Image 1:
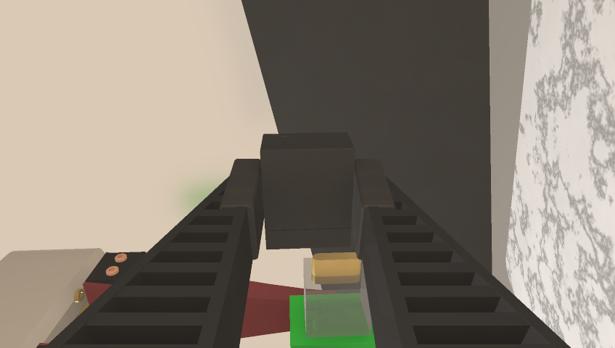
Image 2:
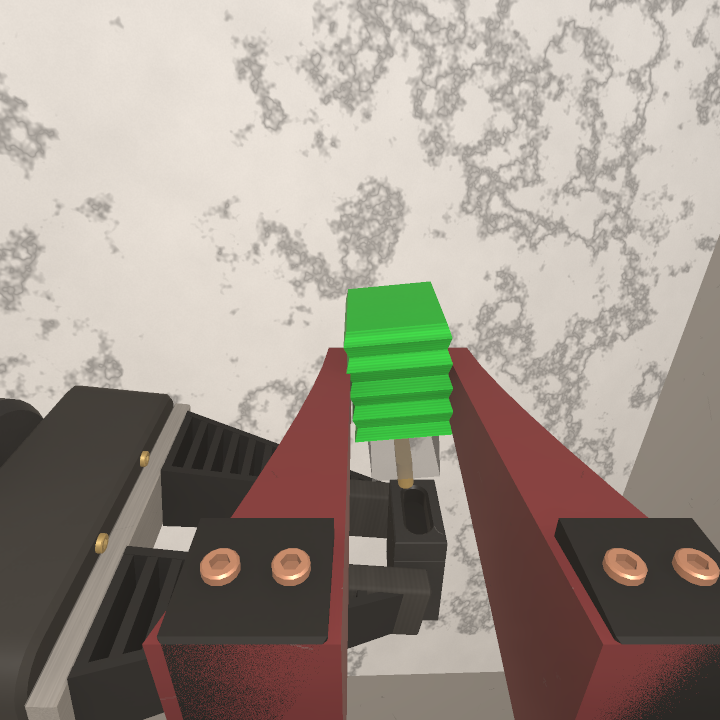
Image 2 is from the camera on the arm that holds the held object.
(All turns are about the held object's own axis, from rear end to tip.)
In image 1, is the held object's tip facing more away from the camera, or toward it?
Toward
